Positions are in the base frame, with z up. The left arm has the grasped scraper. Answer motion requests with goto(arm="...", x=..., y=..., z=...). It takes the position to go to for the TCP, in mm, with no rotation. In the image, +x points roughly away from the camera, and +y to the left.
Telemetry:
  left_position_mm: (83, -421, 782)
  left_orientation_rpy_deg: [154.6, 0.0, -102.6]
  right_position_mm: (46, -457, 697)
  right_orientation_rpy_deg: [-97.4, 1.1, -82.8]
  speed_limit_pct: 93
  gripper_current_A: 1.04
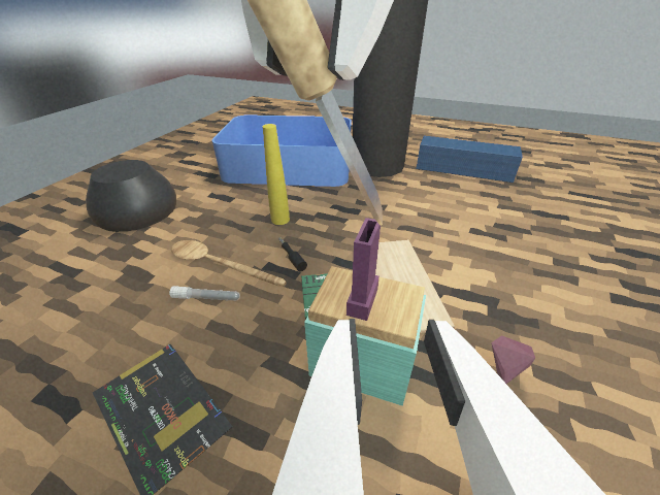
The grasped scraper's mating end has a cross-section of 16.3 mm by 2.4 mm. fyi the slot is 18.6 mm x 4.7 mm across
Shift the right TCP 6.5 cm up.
goto(arm="right", x=46, y=-457, z=762)
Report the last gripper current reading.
1.04 A
